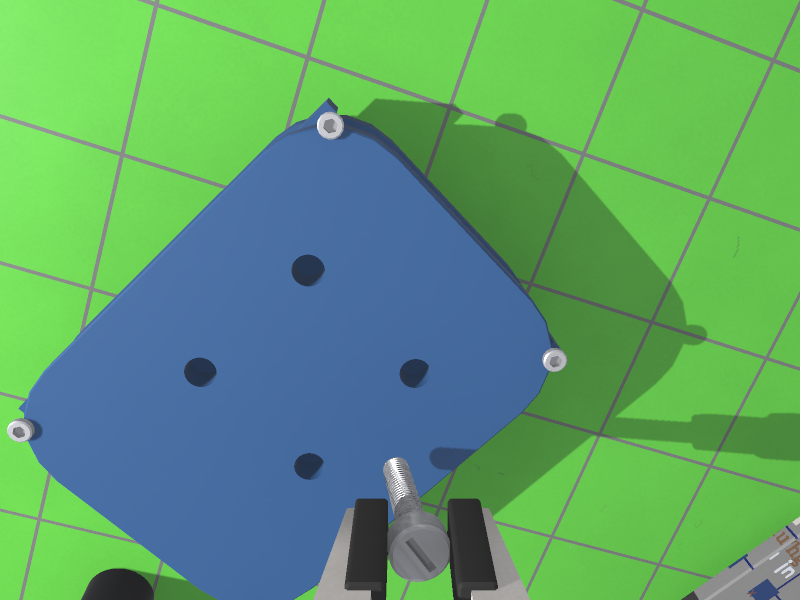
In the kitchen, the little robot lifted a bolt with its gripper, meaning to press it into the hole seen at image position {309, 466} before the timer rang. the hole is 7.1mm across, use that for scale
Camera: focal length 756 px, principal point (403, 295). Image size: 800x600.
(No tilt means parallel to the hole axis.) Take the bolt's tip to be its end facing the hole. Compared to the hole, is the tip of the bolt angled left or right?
Left.
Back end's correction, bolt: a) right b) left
b
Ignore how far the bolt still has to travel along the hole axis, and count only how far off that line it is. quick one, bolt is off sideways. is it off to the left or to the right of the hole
to the right
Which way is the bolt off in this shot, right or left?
It's off to the right.
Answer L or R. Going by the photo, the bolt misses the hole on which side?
R
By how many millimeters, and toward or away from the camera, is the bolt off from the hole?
4 mm toward the camera.
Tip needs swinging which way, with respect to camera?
Toward the camera.
